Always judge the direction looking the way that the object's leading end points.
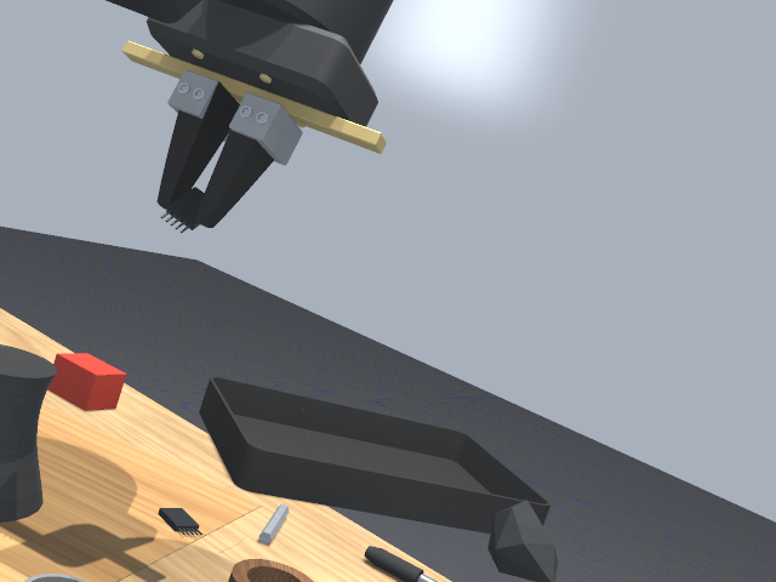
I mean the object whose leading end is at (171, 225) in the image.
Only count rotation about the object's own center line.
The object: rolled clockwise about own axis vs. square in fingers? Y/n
no
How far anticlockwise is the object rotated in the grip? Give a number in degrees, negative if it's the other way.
+20
